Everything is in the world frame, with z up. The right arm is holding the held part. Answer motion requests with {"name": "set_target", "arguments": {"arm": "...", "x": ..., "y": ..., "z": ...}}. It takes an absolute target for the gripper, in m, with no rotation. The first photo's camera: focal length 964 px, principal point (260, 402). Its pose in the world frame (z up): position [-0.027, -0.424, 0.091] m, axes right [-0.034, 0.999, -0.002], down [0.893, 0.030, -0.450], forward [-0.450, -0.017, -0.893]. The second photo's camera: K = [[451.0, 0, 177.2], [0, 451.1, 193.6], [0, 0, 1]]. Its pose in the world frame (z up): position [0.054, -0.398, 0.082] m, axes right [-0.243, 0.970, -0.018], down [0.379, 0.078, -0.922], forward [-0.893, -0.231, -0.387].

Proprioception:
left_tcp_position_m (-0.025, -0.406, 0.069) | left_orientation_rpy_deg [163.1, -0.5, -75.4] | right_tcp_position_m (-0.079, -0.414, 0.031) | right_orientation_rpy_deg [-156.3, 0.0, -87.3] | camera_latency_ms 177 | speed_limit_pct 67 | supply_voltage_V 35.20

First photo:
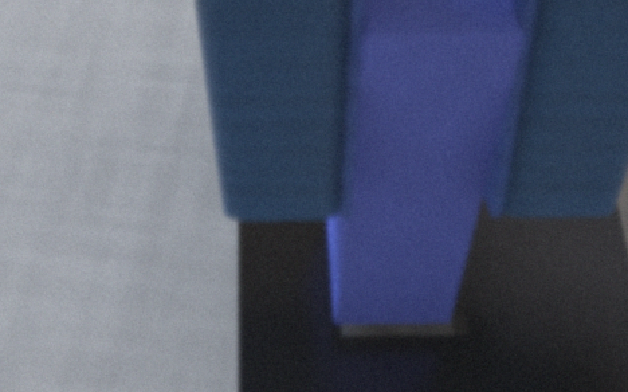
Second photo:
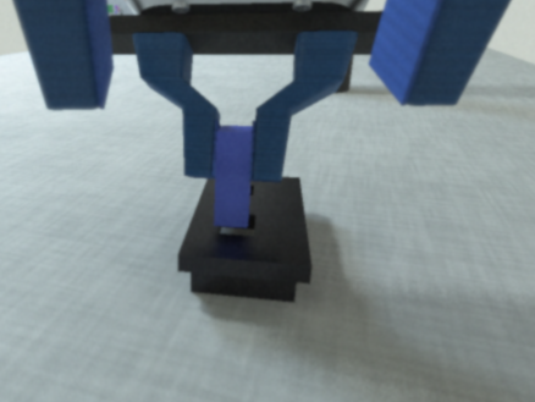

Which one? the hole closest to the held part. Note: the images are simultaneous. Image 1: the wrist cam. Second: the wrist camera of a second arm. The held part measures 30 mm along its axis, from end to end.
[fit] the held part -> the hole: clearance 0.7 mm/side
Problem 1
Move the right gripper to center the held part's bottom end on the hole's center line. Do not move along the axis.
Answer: {"name": "set_target", "arguments": {"arm": "right", "x": -0.080, "y": -0.412, "z": 0.031}}
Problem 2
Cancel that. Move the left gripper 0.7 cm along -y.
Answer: {"name": "set_target", "arguments": {"arm": "left", "x": -0.025, "y": -0.413, "z": 0.069}}
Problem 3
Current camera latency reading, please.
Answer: 177 ms
